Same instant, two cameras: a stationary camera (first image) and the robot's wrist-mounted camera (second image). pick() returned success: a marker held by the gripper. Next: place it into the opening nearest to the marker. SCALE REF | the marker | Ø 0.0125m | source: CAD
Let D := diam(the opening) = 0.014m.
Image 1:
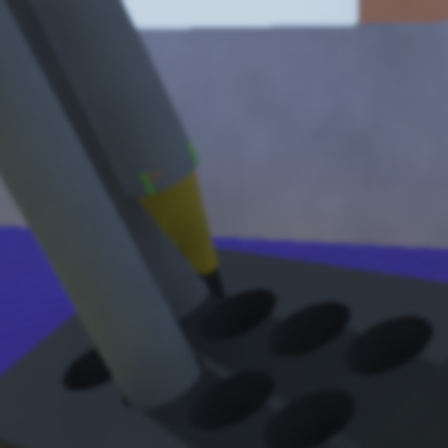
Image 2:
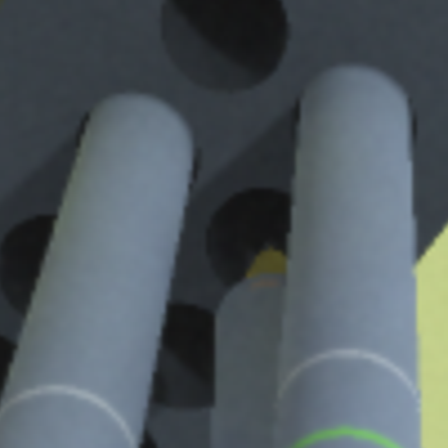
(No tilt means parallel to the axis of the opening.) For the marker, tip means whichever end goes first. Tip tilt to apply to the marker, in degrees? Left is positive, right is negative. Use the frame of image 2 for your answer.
-3°

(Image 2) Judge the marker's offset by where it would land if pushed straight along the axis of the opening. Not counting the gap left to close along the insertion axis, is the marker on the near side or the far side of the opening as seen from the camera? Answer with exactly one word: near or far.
near

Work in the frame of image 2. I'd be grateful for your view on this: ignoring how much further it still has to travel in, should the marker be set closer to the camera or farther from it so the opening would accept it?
farther

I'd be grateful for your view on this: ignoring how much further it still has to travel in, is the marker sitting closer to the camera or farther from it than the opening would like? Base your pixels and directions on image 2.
closer
